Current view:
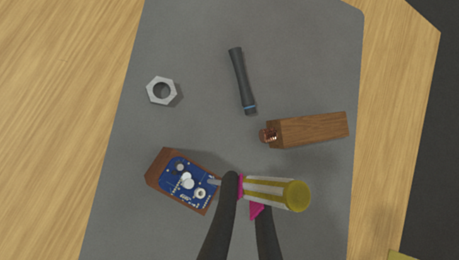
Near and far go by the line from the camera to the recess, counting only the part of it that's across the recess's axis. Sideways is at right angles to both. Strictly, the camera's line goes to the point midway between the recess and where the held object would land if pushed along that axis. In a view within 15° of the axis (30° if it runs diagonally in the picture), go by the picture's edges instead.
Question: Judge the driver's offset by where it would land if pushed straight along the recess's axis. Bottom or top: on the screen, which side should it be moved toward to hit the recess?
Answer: bottom

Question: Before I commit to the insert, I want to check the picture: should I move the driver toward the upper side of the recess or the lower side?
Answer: Move it toward the lower side in the picture.

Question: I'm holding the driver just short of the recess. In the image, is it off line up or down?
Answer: up

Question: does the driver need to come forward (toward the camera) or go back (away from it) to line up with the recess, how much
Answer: forward, 2.8 mm
